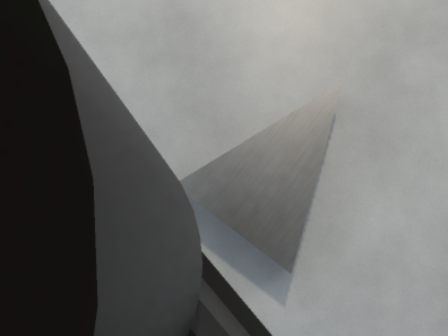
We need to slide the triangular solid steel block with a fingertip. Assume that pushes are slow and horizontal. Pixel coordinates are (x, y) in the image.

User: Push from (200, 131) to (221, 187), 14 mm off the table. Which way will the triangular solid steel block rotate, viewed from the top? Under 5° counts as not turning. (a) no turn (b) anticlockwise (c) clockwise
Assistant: b
